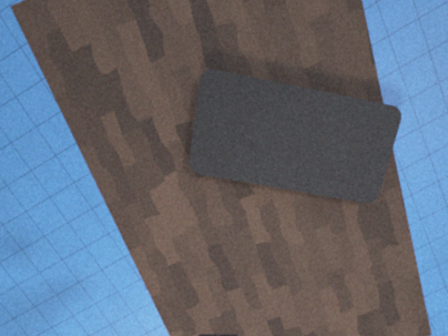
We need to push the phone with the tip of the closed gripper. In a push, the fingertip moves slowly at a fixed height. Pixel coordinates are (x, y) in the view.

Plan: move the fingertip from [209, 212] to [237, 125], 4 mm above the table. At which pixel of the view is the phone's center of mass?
[292, 141]

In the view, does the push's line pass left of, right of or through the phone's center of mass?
Left of it

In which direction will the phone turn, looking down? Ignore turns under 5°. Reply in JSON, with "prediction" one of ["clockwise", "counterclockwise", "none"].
{"prediction": "clockwise"}
